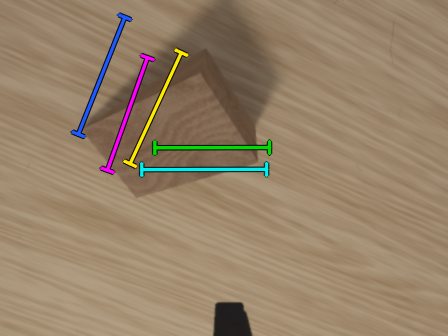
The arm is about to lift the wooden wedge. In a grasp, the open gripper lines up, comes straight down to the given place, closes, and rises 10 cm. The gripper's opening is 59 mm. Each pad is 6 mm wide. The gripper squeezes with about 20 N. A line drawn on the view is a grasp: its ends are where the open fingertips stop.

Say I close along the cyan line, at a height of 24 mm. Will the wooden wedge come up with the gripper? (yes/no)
no
